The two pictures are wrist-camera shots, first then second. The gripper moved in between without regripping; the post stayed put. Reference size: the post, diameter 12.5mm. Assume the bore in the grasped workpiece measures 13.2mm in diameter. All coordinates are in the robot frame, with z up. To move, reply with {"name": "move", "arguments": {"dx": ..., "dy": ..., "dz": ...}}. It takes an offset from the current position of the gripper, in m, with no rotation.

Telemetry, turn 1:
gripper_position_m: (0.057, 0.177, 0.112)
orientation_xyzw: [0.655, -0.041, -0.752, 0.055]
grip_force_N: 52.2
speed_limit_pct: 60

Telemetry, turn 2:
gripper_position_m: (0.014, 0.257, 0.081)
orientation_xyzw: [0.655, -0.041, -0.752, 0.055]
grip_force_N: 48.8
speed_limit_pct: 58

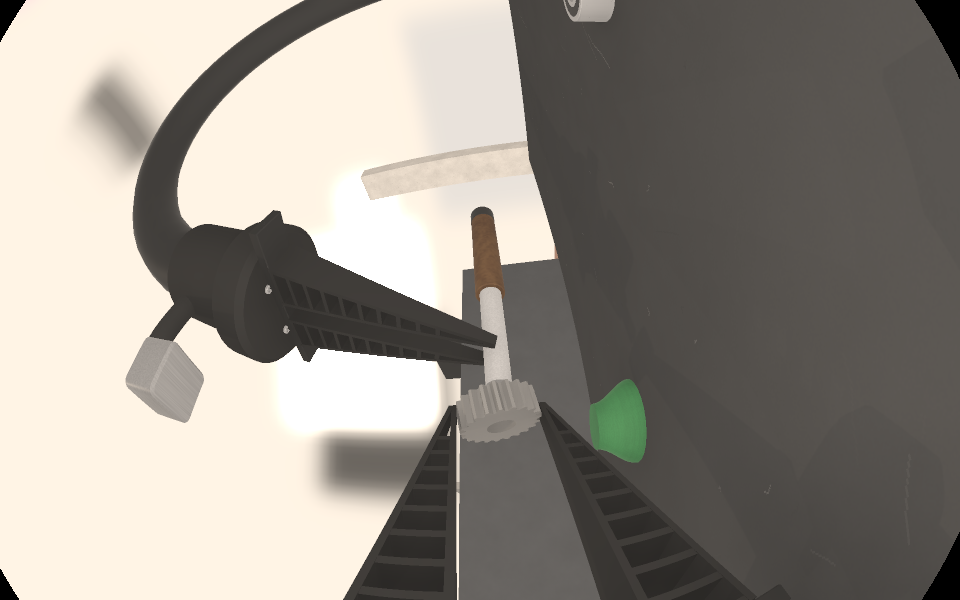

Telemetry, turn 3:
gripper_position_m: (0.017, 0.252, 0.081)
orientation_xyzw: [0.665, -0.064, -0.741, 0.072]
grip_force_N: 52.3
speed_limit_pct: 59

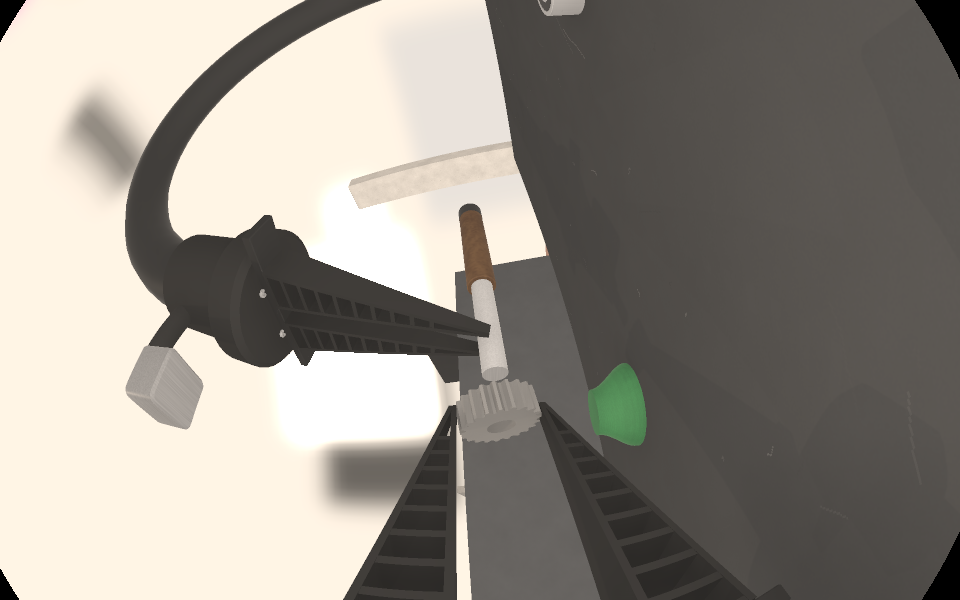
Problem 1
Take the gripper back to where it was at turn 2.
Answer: {"name": "move", "arguments": {"dx": -0.003, "dy": 0.005, "dz": 0.000}}
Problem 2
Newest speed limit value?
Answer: 59%
